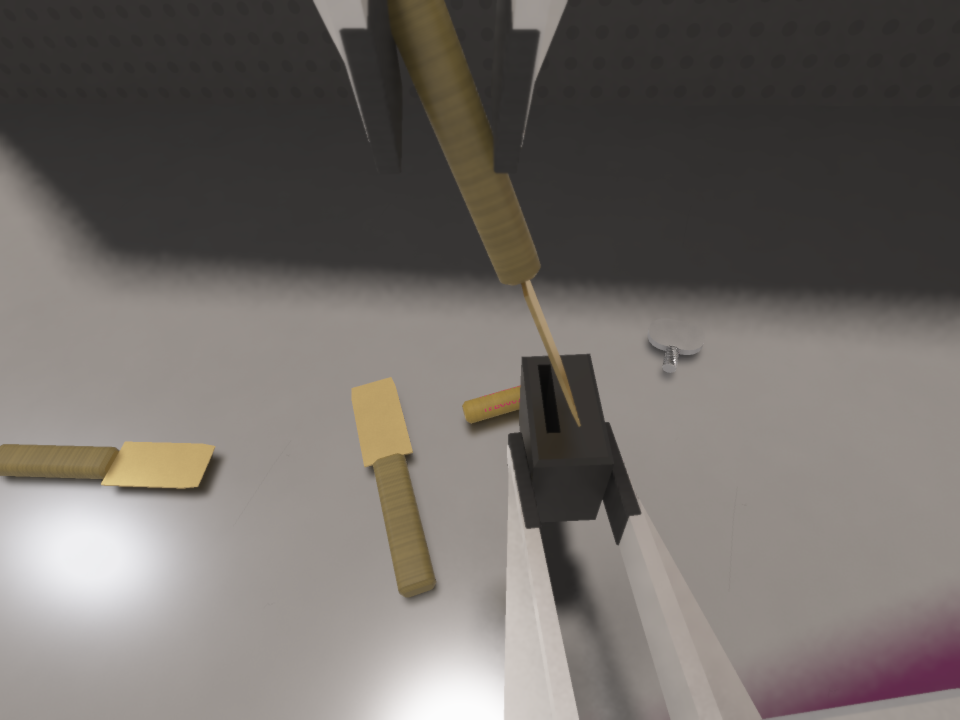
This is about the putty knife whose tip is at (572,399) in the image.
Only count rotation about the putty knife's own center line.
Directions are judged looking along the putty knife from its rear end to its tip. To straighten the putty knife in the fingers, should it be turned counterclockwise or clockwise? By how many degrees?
2 degrees clockwise

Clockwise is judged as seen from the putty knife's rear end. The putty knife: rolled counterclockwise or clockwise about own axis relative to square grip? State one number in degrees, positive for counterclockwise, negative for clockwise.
2

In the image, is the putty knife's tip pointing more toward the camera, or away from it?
away

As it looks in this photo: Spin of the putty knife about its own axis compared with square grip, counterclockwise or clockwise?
counterclockwise
